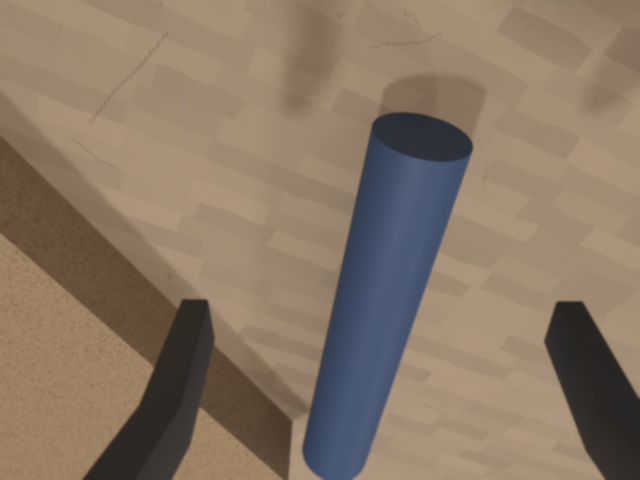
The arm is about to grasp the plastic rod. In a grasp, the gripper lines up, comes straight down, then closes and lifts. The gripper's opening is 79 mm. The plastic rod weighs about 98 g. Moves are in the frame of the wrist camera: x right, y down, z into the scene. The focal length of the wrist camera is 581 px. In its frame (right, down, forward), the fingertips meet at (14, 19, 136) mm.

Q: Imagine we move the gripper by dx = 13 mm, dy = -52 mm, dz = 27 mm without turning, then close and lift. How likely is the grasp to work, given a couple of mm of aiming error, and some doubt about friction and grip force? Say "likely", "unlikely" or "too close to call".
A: too close to call
